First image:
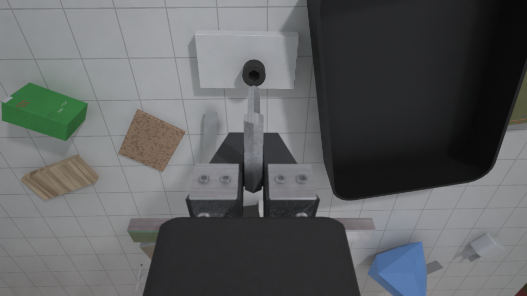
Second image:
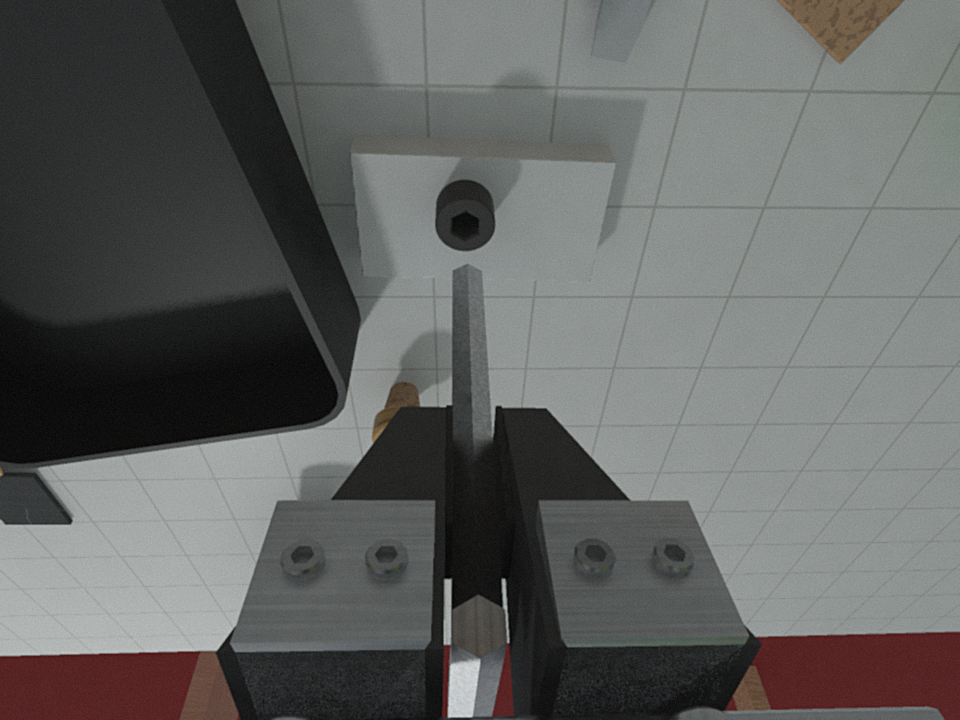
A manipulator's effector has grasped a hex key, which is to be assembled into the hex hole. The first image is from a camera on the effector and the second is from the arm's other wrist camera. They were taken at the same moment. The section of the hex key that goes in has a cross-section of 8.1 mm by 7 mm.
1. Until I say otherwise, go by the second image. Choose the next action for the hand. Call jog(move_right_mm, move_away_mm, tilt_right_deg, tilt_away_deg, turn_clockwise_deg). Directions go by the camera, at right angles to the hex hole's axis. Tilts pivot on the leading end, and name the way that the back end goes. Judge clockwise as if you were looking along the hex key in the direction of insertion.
jog(0.0, 0.0, 0, 0, 0)
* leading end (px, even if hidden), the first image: (253, 90)
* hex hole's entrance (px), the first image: (254, 76)
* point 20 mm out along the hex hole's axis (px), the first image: (253, 88)
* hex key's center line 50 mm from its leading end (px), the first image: (253, 134)
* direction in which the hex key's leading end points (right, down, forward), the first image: [-0.02, -0.59, 0.81]
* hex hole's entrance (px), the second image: (465, 226)
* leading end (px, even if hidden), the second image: (466, 276)
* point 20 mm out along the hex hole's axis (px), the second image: (466, 268)
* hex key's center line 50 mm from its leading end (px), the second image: (471, 442)
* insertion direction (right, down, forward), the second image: [-0.03, -0.68, 0.73]
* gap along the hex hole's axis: 23.4 mm
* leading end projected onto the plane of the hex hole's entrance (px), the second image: (465, 226)
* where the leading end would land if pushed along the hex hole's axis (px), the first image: (254, 76)
